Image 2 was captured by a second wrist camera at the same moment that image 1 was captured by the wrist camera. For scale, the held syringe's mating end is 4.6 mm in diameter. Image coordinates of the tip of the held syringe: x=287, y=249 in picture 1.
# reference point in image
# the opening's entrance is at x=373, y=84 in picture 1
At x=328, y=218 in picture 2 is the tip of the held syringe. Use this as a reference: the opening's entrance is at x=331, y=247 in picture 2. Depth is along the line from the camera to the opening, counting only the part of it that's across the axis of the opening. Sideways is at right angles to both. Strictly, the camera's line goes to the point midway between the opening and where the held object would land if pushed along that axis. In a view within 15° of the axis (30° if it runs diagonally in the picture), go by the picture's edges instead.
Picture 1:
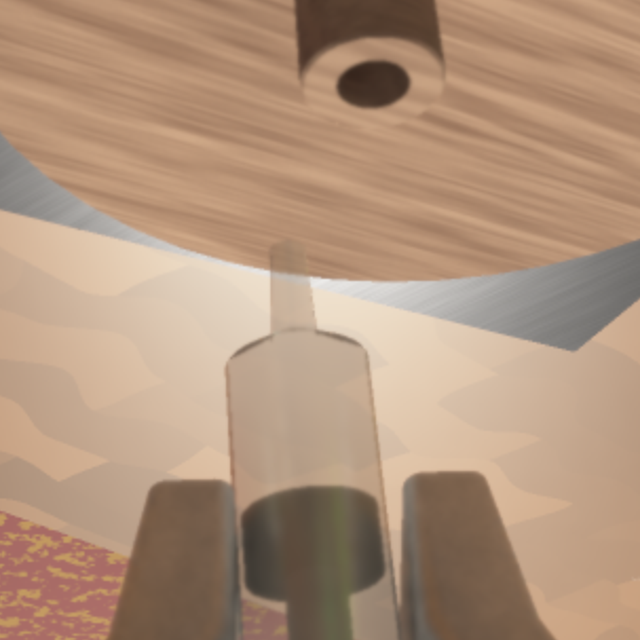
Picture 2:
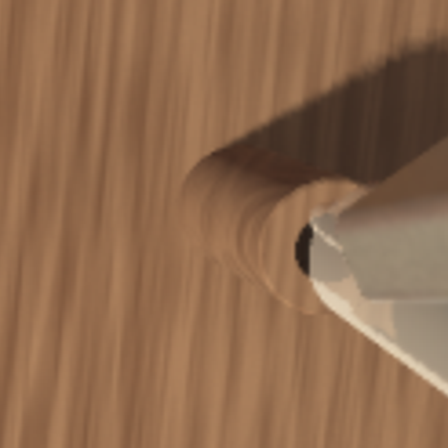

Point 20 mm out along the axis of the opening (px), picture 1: x=389, y=234

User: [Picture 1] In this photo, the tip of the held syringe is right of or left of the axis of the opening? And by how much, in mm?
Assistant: Left, 11 mm
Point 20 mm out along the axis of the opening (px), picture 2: x=421, y=290
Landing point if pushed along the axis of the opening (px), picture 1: x=280, y=116
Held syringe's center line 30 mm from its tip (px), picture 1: x=311, y=529
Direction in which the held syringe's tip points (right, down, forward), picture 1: [-0.11, -0.79, 0.60]

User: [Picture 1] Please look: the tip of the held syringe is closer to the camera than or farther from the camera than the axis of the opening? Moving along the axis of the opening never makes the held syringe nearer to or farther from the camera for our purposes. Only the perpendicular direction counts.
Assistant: Farther
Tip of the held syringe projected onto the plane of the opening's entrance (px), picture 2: x=257, y=187

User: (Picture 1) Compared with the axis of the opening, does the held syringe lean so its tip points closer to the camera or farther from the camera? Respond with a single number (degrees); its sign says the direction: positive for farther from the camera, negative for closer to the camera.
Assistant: -3

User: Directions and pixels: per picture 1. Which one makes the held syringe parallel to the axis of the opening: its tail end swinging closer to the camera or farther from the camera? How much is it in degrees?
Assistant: Closer, 3°

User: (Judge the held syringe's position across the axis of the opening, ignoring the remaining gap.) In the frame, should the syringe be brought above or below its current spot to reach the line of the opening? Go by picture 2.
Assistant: Below

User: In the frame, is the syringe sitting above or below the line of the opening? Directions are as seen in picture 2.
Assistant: Above

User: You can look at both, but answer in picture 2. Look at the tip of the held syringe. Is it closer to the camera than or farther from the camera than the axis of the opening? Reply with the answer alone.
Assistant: Closer
